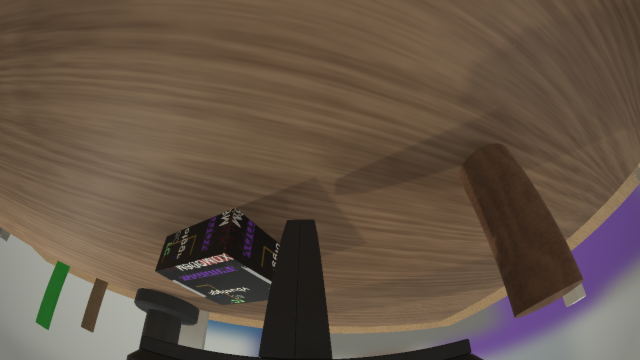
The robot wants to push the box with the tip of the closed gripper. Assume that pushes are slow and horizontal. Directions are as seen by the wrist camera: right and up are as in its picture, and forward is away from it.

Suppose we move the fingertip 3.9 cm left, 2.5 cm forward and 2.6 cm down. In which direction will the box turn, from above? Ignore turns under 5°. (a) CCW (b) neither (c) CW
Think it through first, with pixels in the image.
The push goes from (301, 224) to (239, 258).
In the image, it goes mostly left.
The center of mass is at (226, 266).
The push's line passes through the center of mass.
Pushing left, through the center of mass, slides it with almost no turn.
Answer: b
